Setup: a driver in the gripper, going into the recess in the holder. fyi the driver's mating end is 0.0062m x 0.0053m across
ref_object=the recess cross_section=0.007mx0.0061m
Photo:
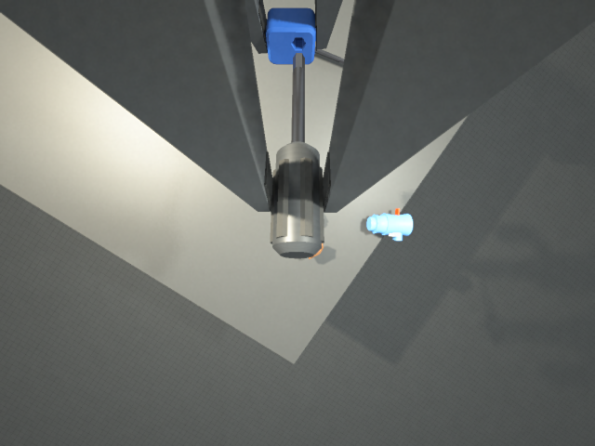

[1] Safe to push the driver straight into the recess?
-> Yes. It's lined up and straight, so slide it straight in.
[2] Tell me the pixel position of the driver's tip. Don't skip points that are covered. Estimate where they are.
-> (298, 57)
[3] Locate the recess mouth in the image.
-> (298, 44)
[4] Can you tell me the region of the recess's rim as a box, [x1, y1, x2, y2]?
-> [292, 38, 305, 49]
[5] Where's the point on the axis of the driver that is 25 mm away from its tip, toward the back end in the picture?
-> (298, 95)
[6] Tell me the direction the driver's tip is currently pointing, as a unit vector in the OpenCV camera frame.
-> [0.01, -0.95, 0.32]
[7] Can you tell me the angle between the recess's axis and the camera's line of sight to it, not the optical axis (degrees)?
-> 35
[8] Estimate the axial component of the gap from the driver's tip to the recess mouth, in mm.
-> 9.5
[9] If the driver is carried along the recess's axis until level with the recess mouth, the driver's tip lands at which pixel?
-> (299, 44)
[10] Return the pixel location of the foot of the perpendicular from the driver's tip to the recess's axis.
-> (298, 57)
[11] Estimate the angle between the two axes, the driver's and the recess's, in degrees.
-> 0
